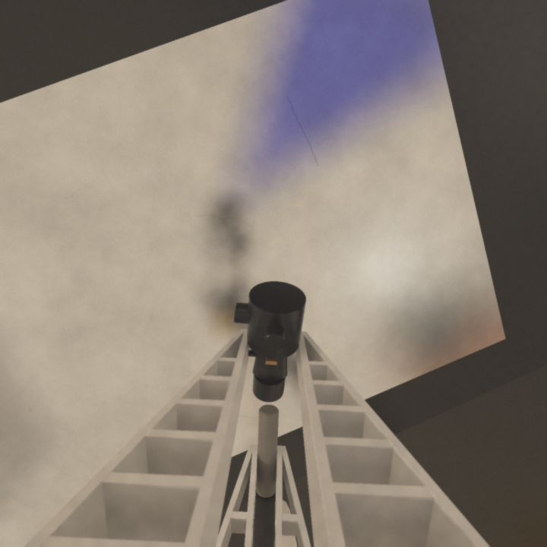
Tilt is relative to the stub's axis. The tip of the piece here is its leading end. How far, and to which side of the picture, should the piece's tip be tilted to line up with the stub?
3° to the right
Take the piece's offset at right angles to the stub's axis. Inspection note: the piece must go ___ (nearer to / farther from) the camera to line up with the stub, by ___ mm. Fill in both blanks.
Nearer to, 1.6 mm
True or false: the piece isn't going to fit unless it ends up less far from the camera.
True
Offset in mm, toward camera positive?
-1.6 mm
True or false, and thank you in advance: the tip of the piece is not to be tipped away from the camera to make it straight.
True
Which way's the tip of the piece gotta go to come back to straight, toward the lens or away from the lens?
Toward
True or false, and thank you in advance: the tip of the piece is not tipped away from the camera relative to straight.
False
